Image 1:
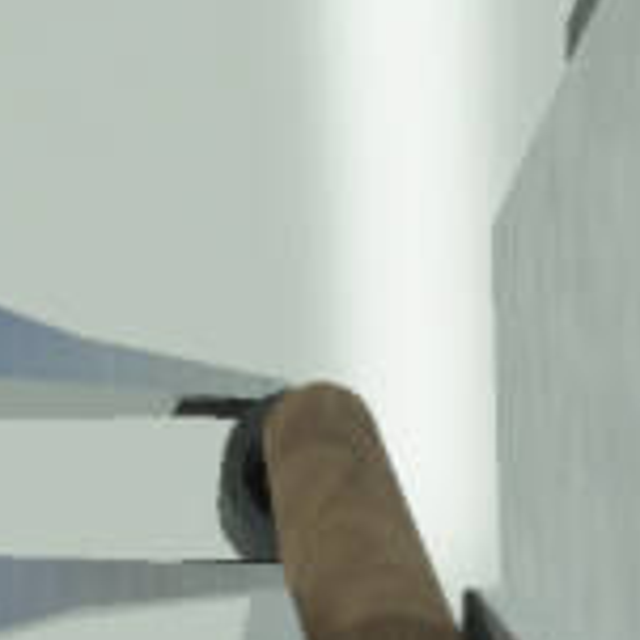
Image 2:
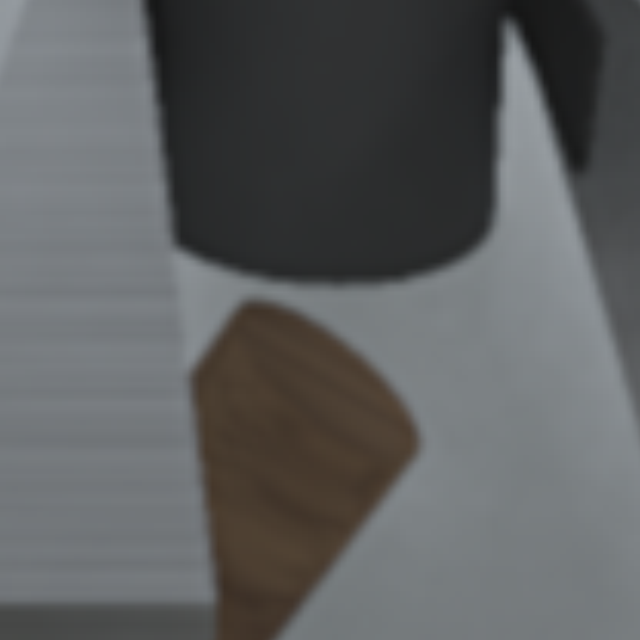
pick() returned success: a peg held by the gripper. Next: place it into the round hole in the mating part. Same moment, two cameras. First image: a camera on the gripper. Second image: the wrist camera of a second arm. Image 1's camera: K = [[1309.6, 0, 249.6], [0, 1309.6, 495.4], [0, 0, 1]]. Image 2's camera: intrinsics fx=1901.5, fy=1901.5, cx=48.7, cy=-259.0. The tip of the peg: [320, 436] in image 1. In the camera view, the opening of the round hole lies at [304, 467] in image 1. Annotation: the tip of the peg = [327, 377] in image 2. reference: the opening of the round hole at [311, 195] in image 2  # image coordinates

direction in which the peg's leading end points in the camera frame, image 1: [-0.04, -0.39, 0.92]
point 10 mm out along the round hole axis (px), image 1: [309, 456]
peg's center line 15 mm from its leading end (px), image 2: [222, 518]
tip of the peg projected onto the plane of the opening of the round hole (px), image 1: [310, 456]

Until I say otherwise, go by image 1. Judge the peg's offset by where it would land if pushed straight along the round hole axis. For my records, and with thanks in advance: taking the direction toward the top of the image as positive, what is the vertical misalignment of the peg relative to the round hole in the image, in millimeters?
+1.9 mm

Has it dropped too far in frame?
No
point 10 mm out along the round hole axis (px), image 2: [307, 313]
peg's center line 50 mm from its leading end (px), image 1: [359, 580]
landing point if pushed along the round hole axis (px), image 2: [334, 188]

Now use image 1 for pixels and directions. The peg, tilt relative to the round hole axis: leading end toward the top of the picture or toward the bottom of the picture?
up

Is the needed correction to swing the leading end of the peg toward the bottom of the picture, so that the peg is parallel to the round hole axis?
yes

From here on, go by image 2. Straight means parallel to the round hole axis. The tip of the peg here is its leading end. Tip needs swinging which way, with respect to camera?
Toward the camera.
